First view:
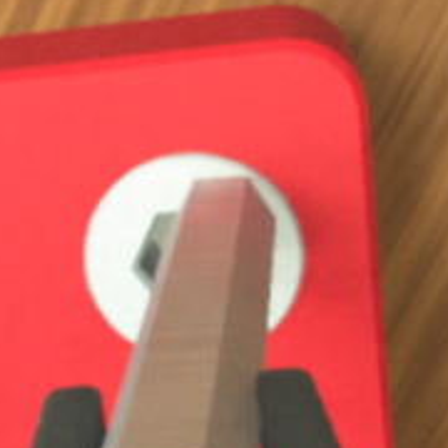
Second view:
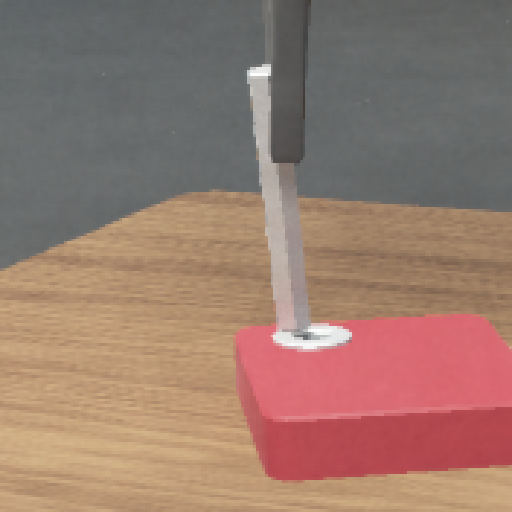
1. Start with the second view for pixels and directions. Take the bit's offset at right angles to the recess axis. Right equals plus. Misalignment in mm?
-4 mm
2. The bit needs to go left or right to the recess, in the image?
Right
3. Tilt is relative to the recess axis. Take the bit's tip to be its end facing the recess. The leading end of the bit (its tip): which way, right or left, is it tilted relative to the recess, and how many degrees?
Right, 4°
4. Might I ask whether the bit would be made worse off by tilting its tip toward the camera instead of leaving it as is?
No
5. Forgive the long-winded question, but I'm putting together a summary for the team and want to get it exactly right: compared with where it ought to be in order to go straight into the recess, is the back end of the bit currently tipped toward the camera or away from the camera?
Toward
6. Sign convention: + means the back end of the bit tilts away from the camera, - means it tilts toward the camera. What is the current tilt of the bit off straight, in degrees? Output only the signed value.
-3
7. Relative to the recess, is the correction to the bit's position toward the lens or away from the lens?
Toward the lens
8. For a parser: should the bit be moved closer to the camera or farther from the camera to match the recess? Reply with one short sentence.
It should be moved closer to the camera.
